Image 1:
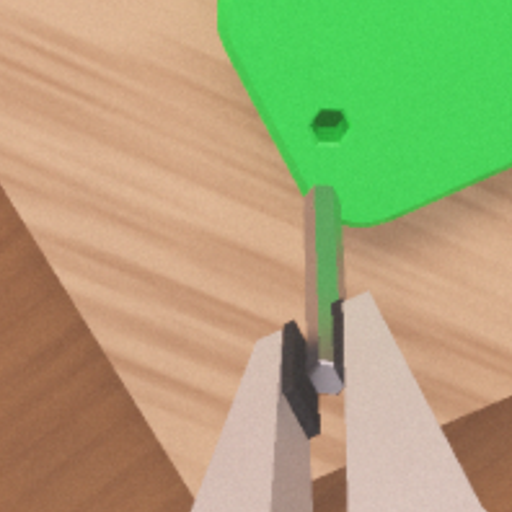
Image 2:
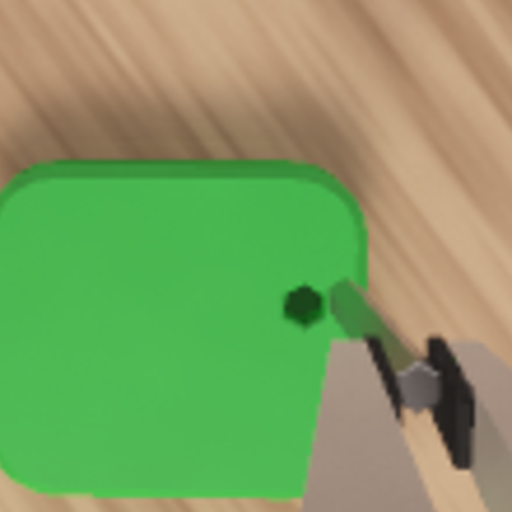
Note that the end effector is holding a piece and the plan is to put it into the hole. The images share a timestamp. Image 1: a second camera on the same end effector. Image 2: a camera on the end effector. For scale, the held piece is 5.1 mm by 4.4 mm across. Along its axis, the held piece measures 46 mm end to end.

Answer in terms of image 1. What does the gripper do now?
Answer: Swing the piece's rear end 2° to the right, pivoting on its tip. Shift the piece 2 mm to the right and 5 mm nearer to the camera. Then guide it straight in.
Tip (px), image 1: (322, 198)
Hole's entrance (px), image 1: (330, 127)
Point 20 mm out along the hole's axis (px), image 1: (338, 186)
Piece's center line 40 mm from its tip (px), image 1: (328, 351)
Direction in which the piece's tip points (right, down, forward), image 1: [-0.01, -0.42, 0.91]
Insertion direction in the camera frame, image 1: [-0.05, -0.41, 0.91]
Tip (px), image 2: (344, 297)
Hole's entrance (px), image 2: (304, 305)
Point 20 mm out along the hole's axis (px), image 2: (318, 338)
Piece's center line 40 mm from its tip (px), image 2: (406, 373)
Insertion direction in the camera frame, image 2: [0.05, -0.15, 0.99]
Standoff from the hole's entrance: 13 mm
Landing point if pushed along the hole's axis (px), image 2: (333, 279)
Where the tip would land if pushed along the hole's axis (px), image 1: (317, 159)
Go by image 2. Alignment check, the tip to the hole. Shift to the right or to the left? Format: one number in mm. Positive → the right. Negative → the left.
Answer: -4
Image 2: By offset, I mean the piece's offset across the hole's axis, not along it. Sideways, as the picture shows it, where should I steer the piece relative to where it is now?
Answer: Further left
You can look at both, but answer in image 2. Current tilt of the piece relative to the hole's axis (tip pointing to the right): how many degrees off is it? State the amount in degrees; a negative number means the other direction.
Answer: -2
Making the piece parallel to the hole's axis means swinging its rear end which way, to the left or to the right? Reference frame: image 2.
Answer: Left
